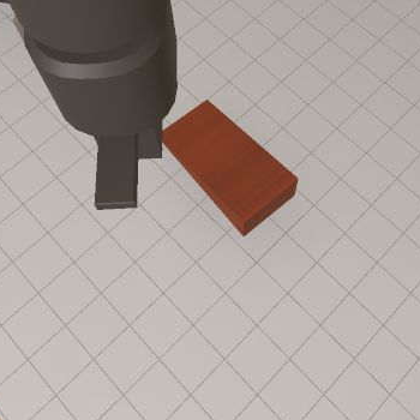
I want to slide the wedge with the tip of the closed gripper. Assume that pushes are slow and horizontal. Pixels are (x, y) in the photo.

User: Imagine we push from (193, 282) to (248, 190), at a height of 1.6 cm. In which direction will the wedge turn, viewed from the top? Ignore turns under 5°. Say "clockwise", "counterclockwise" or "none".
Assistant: counterclockwise
